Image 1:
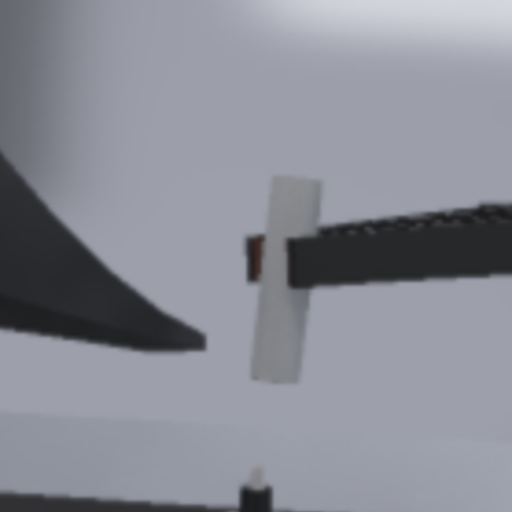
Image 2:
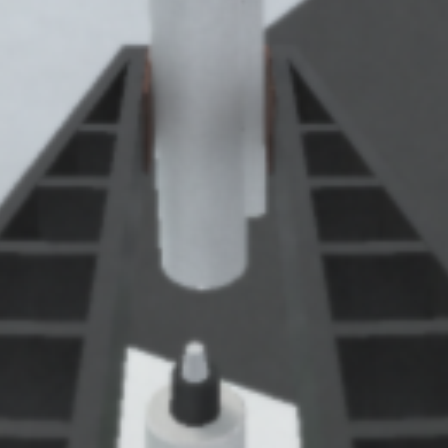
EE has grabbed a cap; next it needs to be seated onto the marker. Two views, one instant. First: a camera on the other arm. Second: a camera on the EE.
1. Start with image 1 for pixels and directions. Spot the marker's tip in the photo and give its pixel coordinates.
(257, 465)

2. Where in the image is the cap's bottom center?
(274, 380)

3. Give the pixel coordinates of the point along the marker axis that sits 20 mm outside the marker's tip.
(262, 375)

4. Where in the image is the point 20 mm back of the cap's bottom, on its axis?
(284, 289)

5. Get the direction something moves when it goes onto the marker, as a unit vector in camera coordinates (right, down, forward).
[-0.05, 0.97, 0.22]

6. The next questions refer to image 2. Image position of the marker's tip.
(194, 348)

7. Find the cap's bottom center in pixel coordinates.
(204, 262)

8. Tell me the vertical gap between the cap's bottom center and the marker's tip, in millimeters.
18.6

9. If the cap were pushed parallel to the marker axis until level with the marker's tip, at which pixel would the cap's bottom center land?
(204, 366)

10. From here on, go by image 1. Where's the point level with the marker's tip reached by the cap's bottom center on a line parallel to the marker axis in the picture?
(269, 463)

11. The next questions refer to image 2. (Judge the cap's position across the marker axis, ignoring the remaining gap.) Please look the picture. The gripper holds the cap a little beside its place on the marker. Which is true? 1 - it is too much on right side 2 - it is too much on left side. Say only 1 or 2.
1

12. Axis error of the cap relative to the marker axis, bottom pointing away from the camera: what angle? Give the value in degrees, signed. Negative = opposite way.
3

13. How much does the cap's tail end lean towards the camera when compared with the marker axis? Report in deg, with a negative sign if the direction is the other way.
3

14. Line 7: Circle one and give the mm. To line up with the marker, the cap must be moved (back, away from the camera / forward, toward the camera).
Back, away from the camera, 4.0 mm
